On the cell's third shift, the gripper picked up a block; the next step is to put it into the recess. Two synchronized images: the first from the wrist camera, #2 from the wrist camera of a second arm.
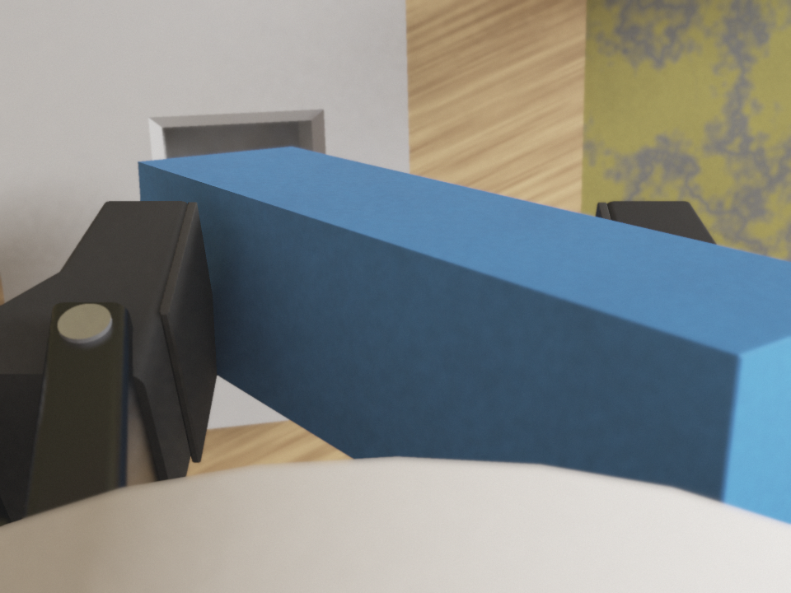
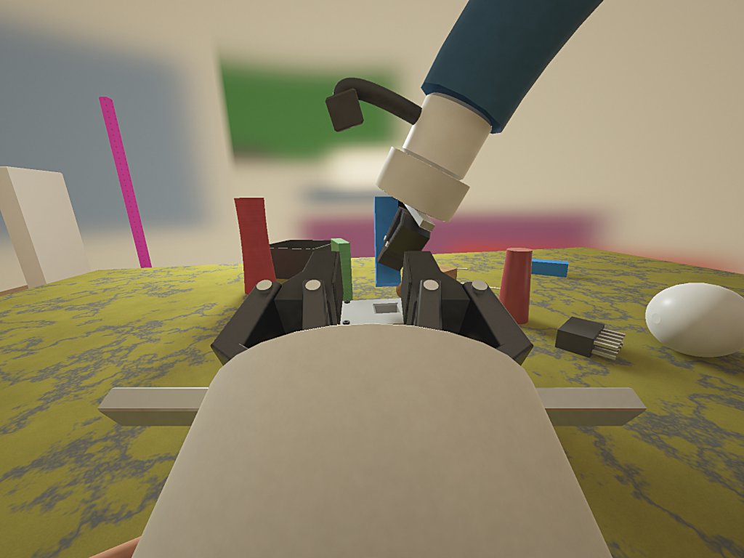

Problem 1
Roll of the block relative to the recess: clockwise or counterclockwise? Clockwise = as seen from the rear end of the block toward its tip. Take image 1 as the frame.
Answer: clockwise

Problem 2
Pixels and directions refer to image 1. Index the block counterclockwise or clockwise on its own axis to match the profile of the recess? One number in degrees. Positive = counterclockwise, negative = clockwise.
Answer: 2

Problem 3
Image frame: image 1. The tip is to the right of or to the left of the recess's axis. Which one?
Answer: left

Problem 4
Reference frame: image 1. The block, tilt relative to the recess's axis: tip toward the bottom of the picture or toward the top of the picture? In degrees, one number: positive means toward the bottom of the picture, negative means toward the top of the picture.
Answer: -1

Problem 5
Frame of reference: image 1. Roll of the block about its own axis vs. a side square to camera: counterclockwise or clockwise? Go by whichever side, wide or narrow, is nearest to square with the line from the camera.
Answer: counterclockwise

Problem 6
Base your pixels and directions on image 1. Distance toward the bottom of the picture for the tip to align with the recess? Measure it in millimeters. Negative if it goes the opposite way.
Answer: -1
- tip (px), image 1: (221, 237)
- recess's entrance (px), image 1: (243, 199)
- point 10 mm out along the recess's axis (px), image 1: (248, 210)
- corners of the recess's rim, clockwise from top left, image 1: (161, 128), (313, 121), (320, 264), (175, 276)
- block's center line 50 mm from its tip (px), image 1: (471, 336)
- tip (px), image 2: (387, 284)
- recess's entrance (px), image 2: (387, 307)
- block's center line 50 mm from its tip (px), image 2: (386, 235)
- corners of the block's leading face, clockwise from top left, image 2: (376, 282), (401, 282), (398, 286), (375, 286)
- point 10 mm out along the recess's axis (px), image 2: (386, 298)
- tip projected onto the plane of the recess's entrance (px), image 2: (388, 309)
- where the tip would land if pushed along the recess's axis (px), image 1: (214, 203)
